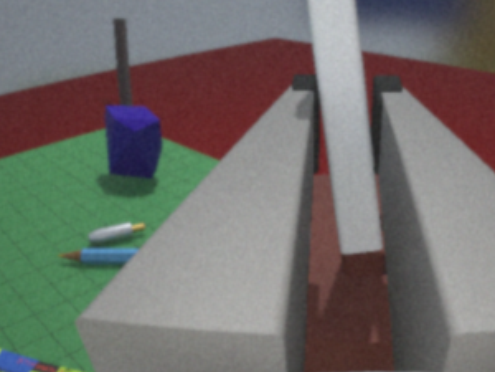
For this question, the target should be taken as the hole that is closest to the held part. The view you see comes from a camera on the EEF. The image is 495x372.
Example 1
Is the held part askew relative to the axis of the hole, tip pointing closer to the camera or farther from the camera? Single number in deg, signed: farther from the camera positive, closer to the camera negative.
-3
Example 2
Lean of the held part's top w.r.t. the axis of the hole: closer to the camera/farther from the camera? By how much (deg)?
3 degrees farther
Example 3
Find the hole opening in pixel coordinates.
x=364, y=262
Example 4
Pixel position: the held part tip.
x=360, y=242
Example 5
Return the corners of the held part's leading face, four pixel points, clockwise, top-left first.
x=340, y=235, x=380, y=231, x=383, y=249, x=340, y=254
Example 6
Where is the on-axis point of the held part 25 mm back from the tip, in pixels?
x=350, y=156
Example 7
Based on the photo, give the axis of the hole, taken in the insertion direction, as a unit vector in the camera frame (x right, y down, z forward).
[-0.01, 0.96, 0.29]
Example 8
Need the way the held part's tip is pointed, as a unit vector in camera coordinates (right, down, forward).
[0.13, 0.97, 0.23]
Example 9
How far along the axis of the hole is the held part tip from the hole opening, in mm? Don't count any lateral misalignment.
7.2 mm
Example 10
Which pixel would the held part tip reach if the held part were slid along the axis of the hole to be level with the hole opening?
x=360, y=264
